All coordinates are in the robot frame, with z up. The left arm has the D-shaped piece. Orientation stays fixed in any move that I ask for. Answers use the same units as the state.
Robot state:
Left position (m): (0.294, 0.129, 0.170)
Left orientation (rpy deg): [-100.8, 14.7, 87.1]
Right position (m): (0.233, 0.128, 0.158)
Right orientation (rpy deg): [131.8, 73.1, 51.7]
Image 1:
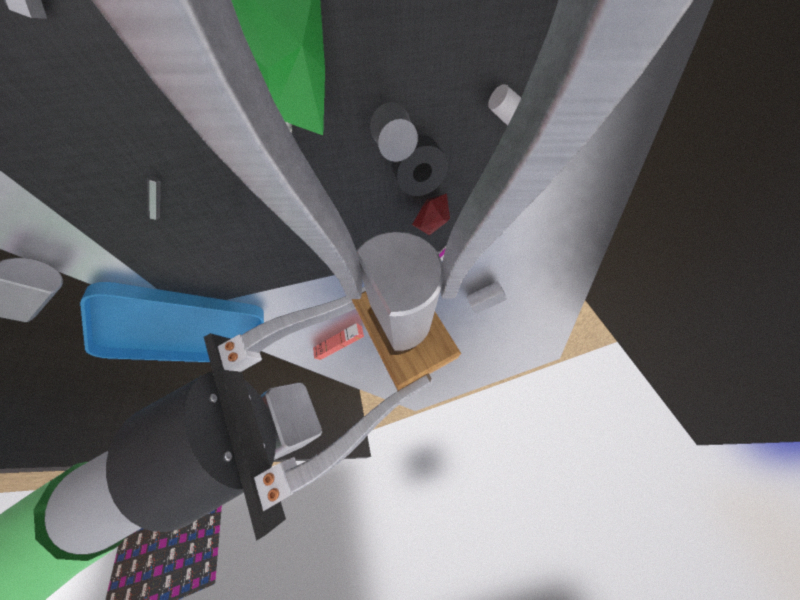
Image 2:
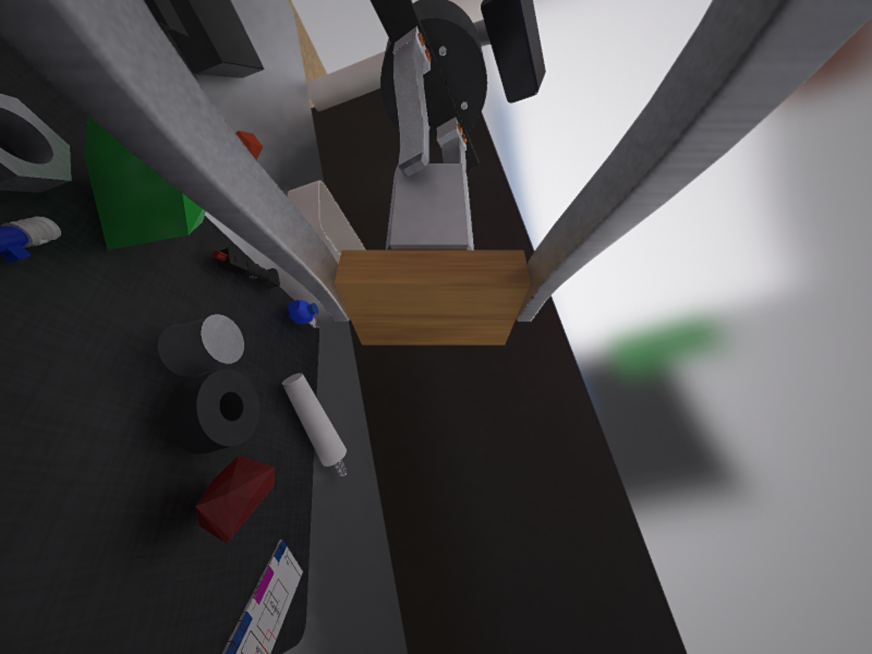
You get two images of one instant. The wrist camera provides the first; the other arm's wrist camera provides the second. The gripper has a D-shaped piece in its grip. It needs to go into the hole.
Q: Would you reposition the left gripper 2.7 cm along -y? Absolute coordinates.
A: (0.294, 0.102, 0.170)
